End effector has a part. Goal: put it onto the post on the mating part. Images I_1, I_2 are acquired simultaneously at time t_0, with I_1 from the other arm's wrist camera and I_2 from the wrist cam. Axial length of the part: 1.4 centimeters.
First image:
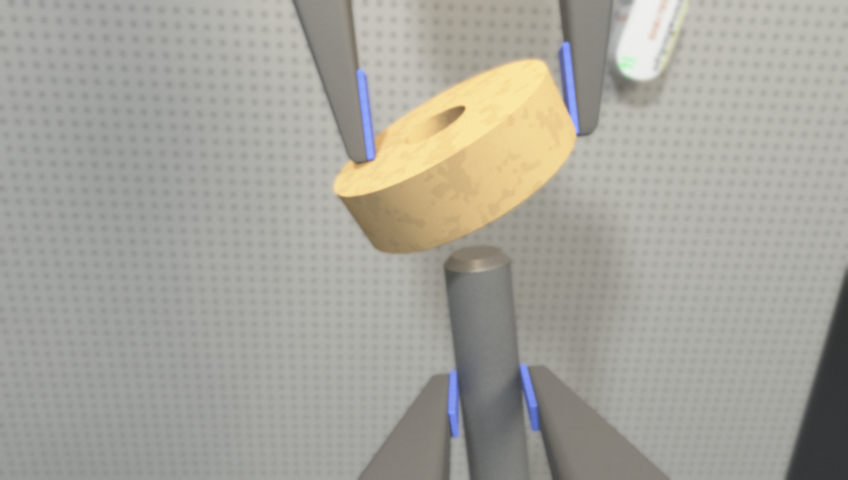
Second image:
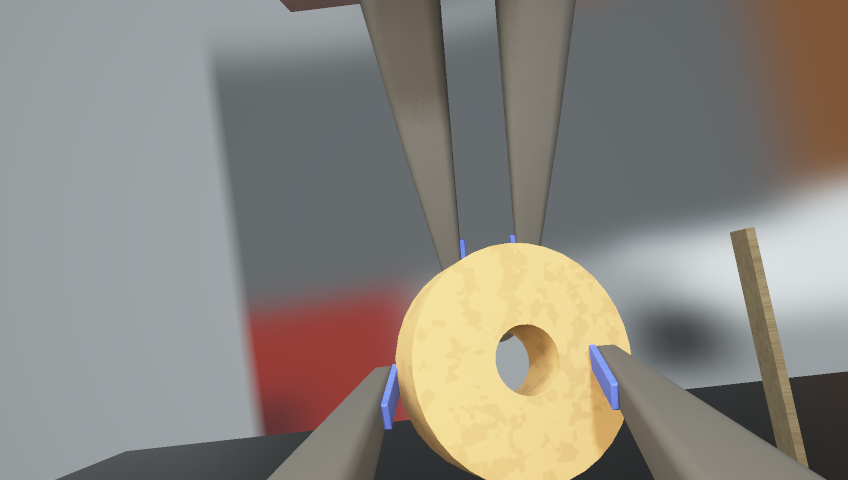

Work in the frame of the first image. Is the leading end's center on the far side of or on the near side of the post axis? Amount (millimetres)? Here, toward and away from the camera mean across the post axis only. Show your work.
Leading end at [467, 181], post at [475, 252]
Gap along the axis ≈ 13.1 mm
Pushed straight on, it lands at [473, 240]
Its miss has a component of 11.6 px to the far side
Scale that way ≈ 1.33 px/mm
Offset = 11.6 / 1.33 = 8.7 mm
=> Far side, 8.7 mm
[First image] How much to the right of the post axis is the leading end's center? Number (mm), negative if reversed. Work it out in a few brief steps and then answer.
Leading end at [467, 181], post at [475, 252]
Gap along the axis ≈ 13.1 mm
Pushed straight on, it lands at [473, 240]
Its miss has a component of 0.5 px left
Scale that way ≈ 4.79 px/mm
Offset = 0.5 / 4.79 = 0.1 mm
=> -0.1
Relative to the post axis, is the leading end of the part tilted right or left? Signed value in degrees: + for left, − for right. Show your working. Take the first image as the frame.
Leading end at [467, 181]
10 mm back along its center line: [444, 141]
If it were straight, that would be at [462, 134]
The difference has a component of 18.5 px left
At about 4.88 px/mm, that's 18.5 / 4.88 = 3.8 mm
Its tail end leans asin(3.8 / 10) = 22° that way, so its leading end points right
=> -22
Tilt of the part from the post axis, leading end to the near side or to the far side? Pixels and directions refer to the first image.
Far side
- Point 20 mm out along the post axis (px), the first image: [465, 153]
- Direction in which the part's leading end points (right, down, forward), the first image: [0.50, 0.78, 0.39]
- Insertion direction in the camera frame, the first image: [0.13, 0.96, 0.26]
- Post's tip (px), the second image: [495, 316]
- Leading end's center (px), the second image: [500, 362]
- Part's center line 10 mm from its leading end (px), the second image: [519, 360]
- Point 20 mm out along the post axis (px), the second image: [497, 327]
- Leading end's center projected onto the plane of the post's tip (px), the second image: [498, 351]
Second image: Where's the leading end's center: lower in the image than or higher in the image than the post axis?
Lower
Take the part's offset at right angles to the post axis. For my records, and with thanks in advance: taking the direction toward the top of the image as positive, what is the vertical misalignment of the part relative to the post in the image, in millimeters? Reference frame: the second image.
-8.7 mm
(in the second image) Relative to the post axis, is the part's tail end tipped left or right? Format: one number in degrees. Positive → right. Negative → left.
21
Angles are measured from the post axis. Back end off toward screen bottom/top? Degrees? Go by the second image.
Toward screen top, 13°
